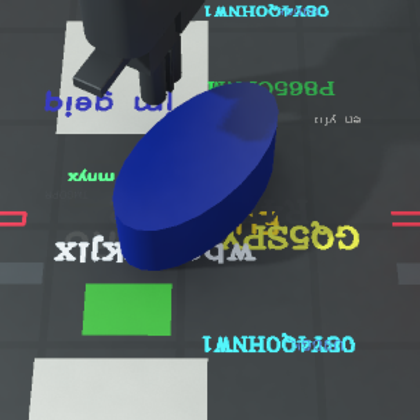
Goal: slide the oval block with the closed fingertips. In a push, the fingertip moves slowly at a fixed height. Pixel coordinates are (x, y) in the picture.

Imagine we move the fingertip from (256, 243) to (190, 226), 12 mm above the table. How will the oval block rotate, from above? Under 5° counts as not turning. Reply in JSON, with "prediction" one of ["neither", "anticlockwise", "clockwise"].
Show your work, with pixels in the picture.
In the picture, it goes mostly left.
The center of mass is at (197, 175). Projected to the push's height, it's at (198, 181).
The push's line passes below the center of mass.
Pushing left, below the center of mass, turns it clockwise.
Answer: {"prediction": "clockwise"}
